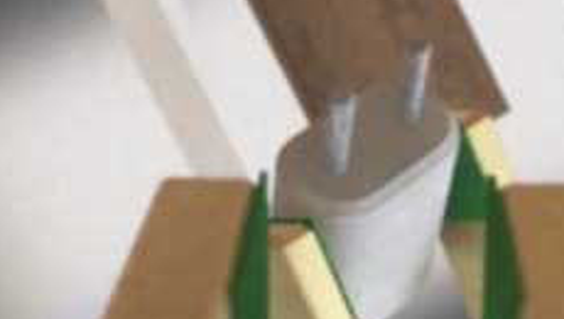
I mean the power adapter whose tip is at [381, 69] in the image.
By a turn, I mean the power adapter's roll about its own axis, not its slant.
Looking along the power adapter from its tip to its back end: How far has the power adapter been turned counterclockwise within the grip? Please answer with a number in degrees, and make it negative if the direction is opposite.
3
